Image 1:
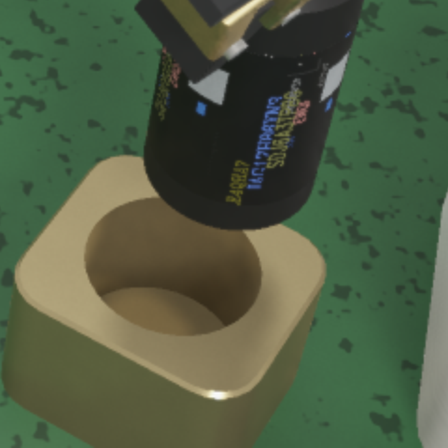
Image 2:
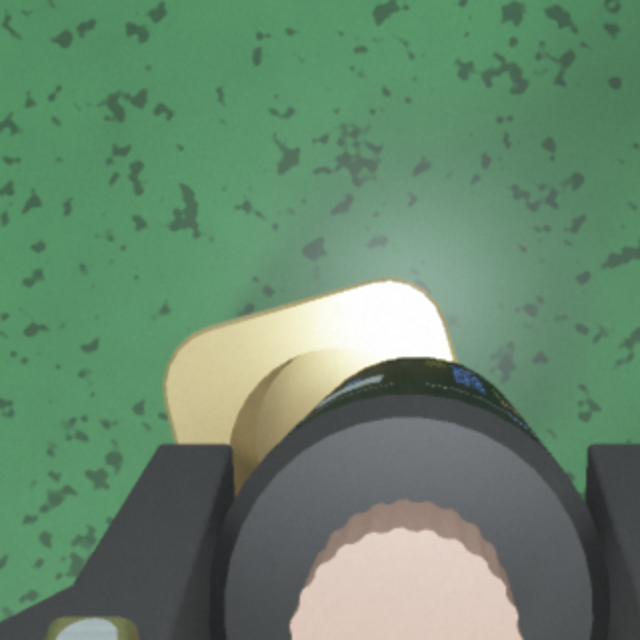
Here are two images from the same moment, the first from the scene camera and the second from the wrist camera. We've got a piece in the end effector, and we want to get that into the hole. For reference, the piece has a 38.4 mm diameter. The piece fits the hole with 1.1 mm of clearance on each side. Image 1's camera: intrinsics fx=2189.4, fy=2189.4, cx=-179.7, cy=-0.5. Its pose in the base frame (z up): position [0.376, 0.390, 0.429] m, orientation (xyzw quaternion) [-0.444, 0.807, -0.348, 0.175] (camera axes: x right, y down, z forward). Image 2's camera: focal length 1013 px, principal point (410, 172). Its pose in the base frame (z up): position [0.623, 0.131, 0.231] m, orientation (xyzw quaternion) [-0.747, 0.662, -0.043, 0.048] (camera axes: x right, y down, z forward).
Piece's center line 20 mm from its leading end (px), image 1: (240, 110)
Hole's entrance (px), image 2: (337, 458)
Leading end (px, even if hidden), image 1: (227, 170)
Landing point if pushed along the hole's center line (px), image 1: (212, 231)
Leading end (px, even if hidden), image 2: (416, 473)
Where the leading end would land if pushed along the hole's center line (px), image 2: (415, 453)
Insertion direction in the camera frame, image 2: [0.00, 0.13, 0.99]
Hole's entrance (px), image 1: (172, 264)
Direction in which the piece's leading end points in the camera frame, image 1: [-0.02, 0.71, 0.71]
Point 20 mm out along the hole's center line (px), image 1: (185, 207)
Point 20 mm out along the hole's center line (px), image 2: (329, 476)
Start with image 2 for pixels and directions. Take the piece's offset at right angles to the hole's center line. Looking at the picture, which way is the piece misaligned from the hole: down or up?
Up
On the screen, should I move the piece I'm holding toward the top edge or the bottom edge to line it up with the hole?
bottom
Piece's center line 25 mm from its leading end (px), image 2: (414, 504)
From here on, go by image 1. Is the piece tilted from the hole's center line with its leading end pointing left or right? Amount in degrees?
0°
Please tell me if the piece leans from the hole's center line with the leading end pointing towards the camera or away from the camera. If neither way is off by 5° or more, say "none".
none
